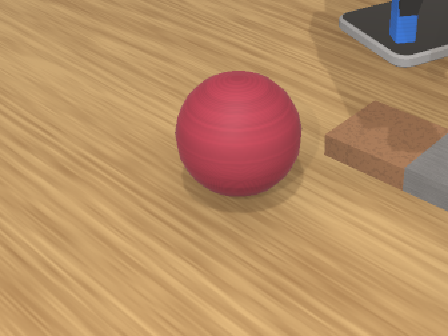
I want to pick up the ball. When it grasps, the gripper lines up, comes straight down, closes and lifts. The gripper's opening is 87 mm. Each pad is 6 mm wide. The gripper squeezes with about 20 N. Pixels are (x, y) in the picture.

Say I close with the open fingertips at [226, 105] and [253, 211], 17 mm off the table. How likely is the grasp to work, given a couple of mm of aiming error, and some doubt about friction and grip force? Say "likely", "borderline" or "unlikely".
likely
